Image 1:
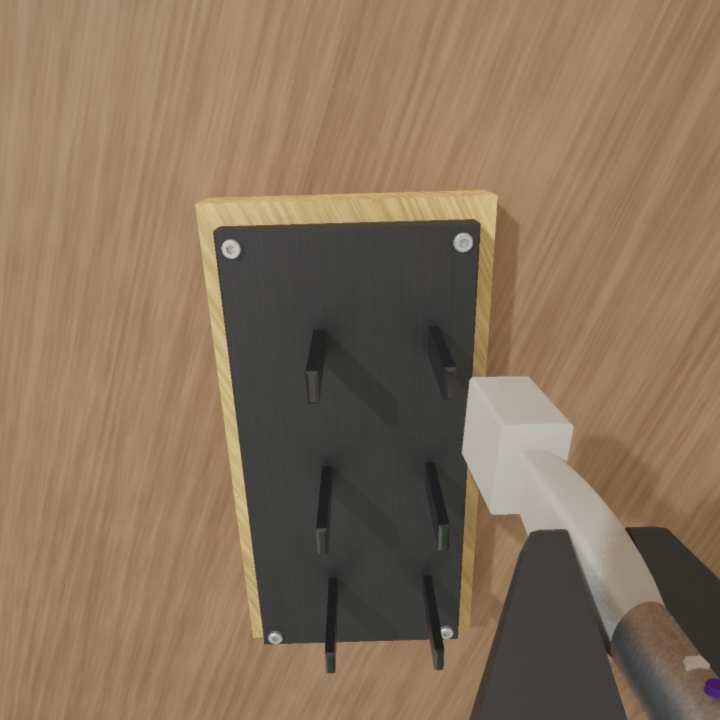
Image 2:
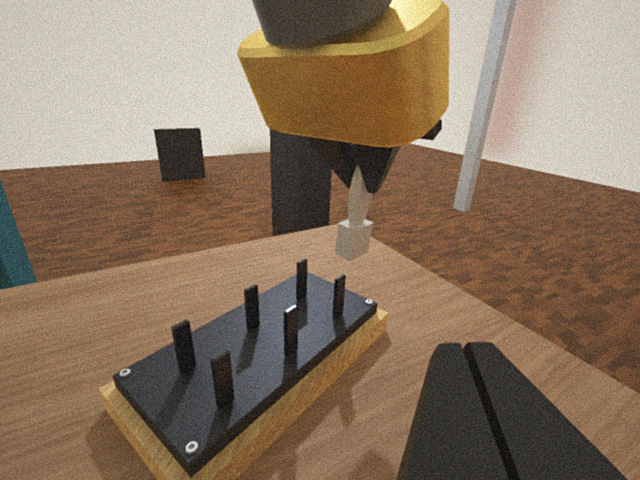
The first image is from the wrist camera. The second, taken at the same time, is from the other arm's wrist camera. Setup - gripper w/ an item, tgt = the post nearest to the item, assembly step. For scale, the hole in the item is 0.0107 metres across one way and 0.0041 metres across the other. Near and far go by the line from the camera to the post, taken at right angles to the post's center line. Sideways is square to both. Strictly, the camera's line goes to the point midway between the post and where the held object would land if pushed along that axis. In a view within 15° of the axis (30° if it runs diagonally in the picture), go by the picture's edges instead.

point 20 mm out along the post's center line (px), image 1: [463, 419]
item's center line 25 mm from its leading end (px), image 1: [534, 475]
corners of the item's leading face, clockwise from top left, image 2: [334, 253], [352, 244], [368, 252], [350, 261]
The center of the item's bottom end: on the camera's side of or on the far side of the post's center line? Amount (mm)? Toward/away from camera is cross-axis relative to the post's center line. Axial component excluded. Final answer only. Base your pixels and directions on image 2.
2.7 mm to the camera's side
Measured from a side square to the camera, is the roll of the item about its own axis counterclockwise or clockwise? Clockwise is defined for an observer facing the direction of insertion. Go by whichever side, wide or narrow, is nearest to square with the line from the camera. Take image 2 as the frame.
clockwise
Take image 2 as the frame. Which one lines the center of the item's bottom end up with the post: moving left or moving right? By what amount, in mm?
6.8 mm left
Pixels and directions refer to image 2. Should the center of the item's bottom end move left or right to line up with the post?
left
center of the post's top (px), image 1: [450, 384]
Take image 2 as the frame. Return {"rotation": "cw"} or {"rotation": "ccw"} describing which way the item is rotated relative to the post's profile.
{"rotation": "cw"}
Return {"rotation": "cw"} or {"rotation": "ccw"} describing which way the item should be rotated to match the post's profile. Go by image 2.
{"rotation": "ccw"}
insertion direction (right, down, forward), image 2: [-0.03, 0.91, 0.42]
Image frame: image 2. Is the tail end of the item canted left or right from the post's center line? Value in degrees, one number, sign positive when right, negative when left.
4
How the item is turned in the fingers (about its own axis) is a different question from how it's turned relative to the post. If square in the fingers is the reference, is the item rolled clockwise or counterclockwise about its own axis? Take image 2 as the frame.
clockwise
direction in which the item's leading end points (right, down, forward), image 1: [-0.08, -0.37, 0.92]
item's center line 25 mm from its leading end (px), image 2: [356, 220]
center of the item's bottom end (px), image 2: [351, 252]
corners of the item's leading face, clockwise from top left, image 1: [469, 376], [530, 375], [519, 454], [461, 455]
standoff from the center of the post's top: 21.6 mm
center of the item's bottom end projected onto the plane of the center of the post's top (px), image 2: [349, 279]
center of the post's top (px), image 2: [340, 276]
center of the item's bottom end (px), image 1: [495, 416]
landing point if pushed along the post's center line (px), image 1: [476, 379]
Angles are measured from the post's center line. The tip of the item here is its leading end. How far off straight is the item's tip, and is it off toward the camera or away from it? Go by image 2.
2°, away from the camera
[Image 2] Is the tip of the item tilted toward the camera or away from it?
away
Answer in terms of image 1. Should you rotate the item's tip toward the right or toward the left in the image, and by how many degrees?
Toward the right, 4°
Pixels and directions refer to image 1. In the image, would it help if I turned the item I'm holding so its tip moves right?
Yes
